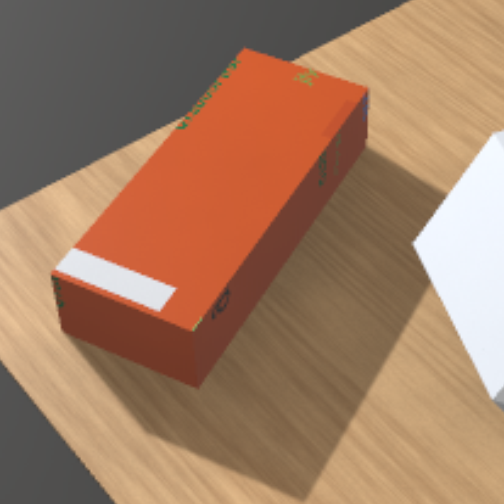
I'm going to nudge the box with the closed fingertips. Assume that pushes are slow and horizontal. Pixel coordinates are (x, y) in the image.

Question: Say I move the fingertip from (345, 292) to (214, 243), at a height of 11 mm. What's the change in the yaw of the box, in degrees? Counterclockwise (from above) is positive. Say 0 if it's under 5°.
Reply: -23
